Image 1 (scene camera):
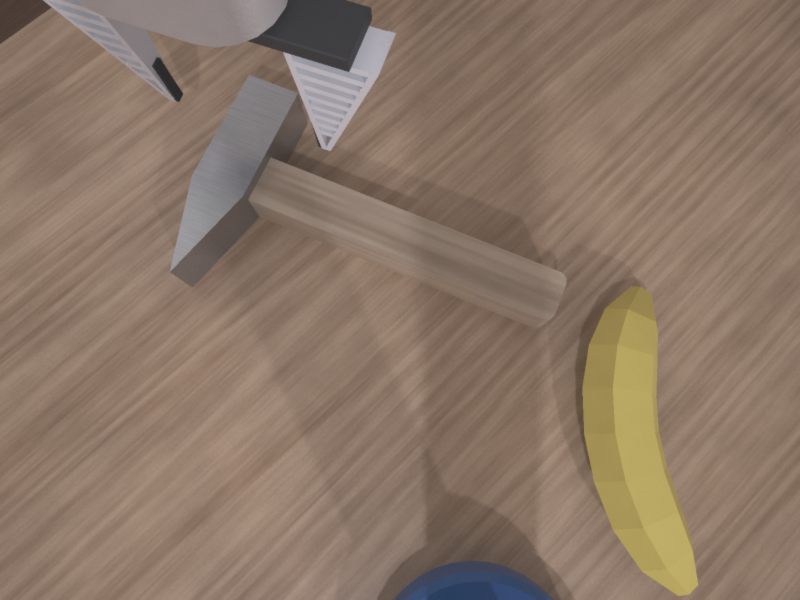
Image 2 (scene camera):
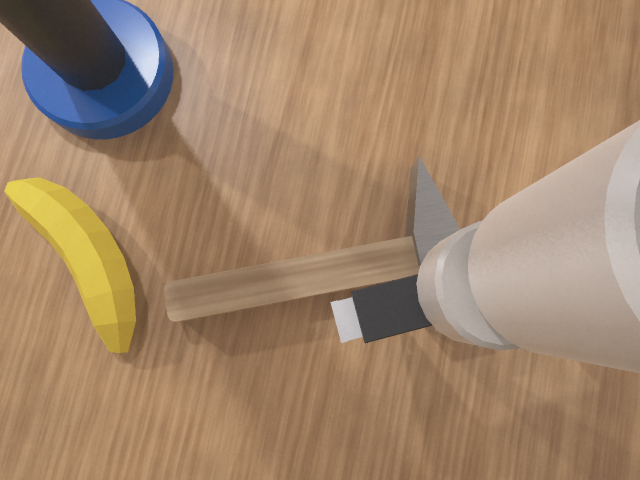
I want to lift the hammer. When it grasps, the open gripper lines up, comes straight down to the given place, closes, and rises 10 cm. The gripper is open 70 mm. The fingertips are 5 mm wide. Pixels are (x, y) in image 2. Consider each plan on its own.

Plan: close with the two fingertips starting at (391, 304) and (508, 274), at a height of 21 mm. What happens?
It's held firmly, and lifts cleanly.

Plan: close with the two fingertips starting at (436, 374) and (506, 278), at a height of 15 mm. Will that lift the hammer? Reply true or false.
false

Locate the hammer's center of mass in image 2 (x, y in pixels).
(423, 260)
